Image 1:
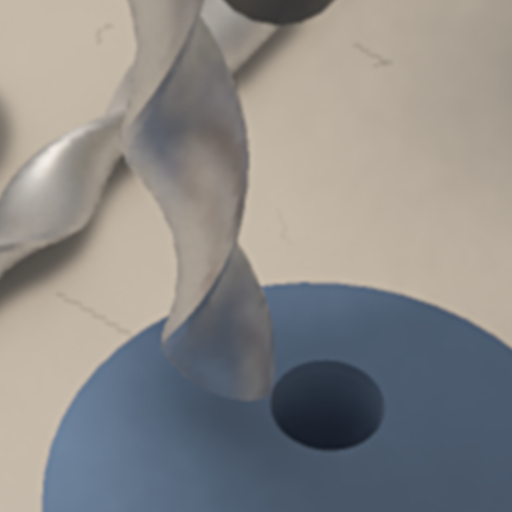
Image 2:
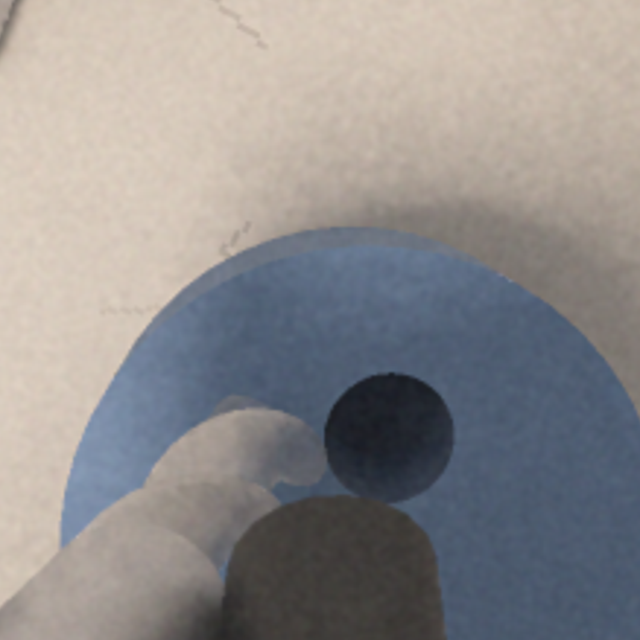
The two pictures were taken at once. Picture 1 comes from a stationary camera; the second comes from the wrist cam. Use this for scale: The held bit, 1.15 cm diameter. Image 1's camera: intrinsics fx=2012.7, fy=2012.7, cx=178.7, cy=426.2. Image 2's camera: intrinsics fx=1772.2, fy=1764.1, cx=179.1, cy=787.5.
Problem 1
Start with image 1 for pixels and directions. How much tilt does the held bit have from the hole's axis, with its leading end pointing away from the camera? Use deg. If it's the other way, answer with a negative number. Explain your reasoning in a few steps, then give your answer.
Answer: Leading end at (223, 374)
30 mm back along its center line: (189, 175)
If it were straight, that would be at (230, 170)
The difference has a component of 6.0 px closer to the camera
At about 7.95 px/mm, that's 6.0 / 7.95 = 0.8 mm
Its back end leans asin(0.8 / 30) = 2° that way, so its leading end points farther from the camera
Final answer: 2

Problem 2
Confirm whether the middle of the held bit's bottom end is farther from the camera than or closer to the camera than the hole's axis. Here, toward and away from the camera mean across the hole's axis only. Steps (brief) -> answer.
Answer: Leading end at (223, 374), hole at (327, 404)
Gap along the axis ≈ 6.1 mm
Pushed straight in, it lands at (221, 409)
Its miss has a component of 12.4 px closer to the camera
Scale that way ≈ 7.5 px/mm
Offset = 12.4 / 7.5 = 1.7 mm
Final answer: Closer

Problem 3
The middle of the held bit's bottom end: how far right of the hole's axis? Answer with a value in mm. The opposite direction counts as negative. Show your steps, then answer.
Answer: Leading end at (223, 374), hole at (327, 404)
Gap along the axis ≈ 6.1 mm
Pushed straight in, it lands at (221, 409)
Its miss has a component of 105.0 px left
Scale that way ≈ 9.47 px/mm
Offset = 105.0 / 9.47 = 11.1 mm
Final answer: -11.1

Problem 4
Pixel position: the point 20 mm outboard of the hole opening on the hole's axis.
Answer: (340, 280)

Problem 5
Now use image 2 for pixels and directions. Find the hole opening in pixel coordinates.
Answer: (388, 438)

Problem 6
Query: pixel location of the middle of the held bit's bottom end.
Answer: (269, 440)

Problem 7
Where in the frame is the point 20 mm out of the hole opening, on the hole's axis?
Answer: (404, 478)

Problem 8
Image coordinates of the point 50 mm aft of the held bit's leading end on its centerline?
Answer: (174, 566)

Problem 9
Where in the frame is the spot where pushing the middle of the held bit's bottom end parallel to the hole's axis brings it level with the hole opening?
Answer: (269, 430)

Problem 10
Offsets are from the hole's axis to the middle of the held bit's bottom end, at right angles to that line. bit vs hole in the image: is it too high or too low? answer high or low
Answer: high
